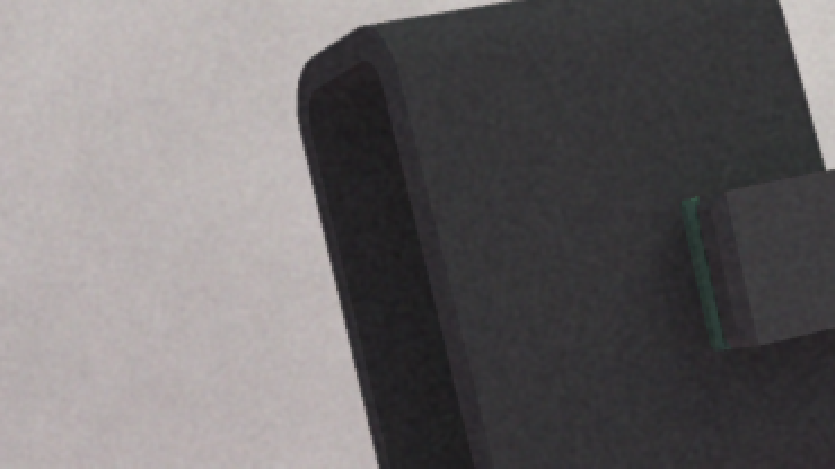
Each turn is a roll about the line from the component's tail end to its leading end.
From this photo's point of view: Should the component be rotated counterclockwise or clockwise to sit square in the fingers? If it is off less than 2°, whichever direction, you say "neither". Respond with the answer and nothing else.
Clockwise
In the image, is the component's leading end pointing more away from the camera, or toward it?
Toward
